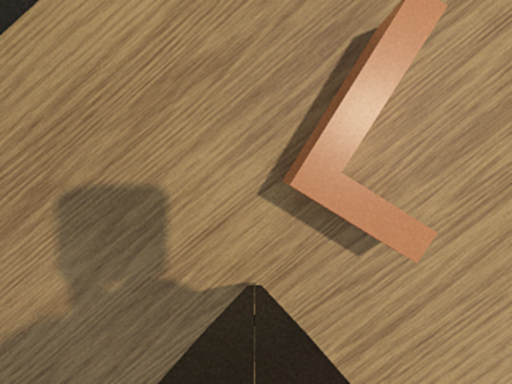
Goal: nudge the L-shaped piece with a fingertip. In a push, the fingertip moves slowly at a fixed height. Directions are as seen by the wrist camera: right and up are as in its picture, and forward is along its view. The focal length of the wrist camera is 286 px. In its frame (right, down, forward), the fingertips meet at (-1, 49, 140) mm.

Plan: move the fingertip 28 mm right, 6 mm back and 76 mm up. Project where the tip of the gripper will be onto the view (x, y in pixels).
(314, 134)

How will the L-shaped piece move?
It slides, and turns clockwise by about 20° (seen from above).
